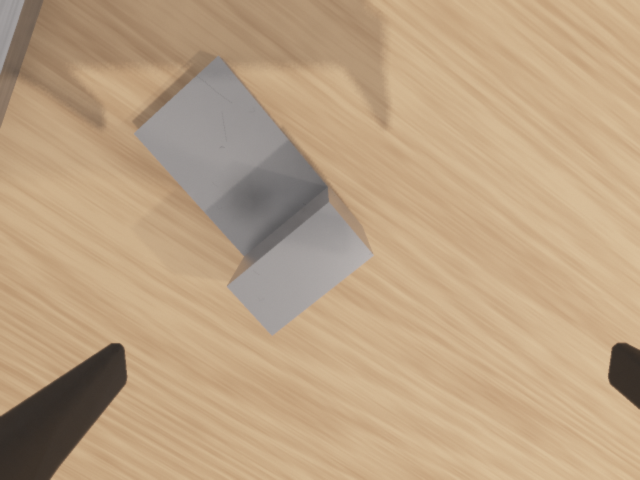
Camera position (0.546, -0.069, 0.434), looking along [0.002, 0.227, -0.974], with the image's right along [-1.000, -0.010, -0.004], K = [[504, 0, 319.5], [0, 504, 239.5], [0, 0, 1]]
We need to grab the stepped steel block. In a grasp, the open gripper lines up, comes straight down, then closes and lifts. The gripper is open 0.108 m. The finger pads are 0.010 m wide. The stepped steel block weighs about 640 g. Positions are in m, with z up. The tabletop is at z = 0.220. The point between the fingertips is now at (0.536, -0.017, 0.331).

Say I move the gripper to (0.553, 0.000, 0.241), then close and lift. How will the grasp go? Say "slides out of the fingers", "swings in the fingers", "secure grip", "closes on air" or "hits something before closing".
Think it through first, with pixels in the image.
Open fingertips: (170, 297) and (438, 297)
Their height above the table: 0.021 m
Way in: clear.
The fingers overlap it by 0.028 m from their tips.
They meet a corner or a slope.
That's too steep for friction to hold.
Answer: slides out of the fingers

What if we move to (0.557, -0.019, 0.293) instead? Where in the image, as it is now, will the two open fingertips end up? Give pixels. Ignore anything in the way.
(102, 296) and (468, 296)
